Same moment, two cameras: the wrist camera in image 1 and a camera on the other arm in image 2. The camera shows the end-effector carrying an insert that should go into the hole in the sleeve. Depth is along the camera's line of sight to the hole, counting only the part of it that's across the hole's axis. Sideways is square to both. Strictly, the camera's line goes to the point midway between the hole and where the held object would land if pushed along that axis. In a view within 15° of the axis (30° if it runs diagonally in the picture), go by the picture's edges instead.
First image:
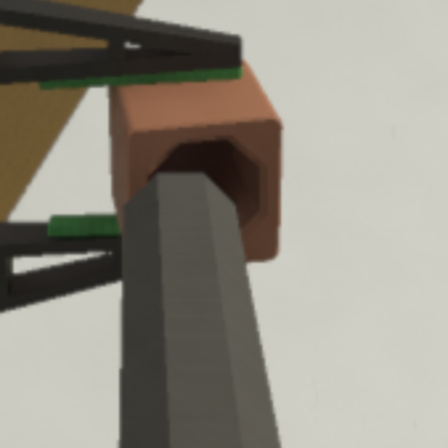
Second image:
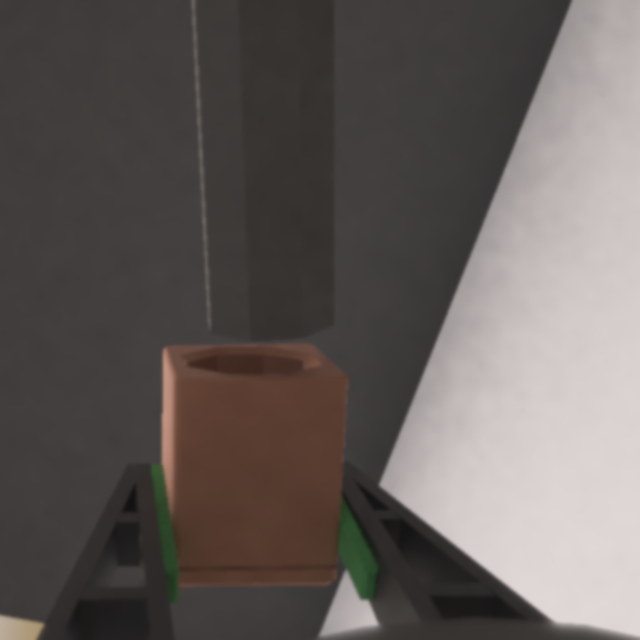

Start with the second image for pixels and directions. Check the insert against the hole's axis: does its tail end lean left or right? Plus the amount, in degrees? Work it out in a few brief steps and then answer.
Tip at x=269, y=322
30 mm back along its center line: x=263, y=94
If it were straight, that would be at x=277, y=93
The difference has a component of 14.1 px left
At about 7.96 px/mm, that's 14.1 / 7.96 = 1.8 mm
Its tail end leans asin(1.8 / 30) = 3° that way, so its tip points right
Answer: 3 deg left
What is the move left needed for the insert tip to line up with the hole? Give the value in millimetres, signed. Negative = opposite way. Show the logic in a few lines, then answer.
Tip at x=269, y=322, hole at x=249, y=359
Gap along the axis ≈ 6.2 mm
Pushed straight in, it lands at x=268, y=366
Its miss has a component of 19.3 px right
Scale that way ≈ 7.15 px/mm
Offset = 19.3 / 7.15 = 2.7 mm
Answer: 2.7
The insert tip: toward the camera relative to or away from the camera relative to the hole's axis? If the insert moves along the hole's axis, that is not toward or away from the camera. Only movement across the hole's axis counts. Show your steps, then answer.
The second image: tip at x=269, y=322, hole at x=249, y=359
The first image: tip at x=177, y=227, hole at x=204, y=197
Let g be the gap along the axis, d the offset away from the second image's camera, and s the offset to the right in the second image
s ≈ 2.7 mm
In the second image it looks 5.1 mm out along the axis: 0.98 g + 0.21 d = 5.1
In the first image it looks -5.2 mm across the axis (right is positive): 0.87 d - 0.49 s = -5.2
Solving: g = 6.2 mm, d = -4.5 mm
Answer: Toward
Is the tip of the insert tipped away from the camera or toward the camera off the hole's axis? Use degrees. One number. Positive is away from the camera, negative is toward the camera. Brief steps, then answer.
If it were straight, the insert would be seen about 80° from end-on
It's seen about 74° from end-on
Its tail end leans 80 - 74 = 6° toward the camera, so its tip points away from the camera
Answer: 6
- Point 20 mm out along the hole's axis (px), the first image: x=224, y=249
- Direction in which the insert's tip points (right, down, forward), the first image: [0.12, -0.47, 0.88]
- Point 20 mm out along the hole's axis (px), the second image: x=253, y=218
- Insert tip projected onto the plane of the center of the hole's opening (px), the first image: x=172, y=212
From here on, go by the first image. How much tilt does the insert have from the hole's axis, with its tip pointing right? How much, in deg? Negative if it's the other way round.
4
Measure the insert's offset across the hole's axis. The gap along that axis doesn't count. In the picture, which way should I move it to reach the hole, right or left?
right
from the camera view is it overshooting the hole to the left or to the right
to the left
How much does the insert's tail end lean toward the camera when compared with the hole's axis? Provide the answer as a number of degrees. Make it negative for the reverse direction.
6
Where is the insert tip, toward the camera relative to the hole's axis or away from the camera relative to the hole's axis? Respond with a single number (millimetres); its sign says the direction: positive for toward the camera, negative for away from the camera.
-0.3
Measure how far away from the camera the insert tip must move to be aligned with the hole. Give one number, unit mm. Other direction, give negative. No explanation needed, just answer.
-0.3
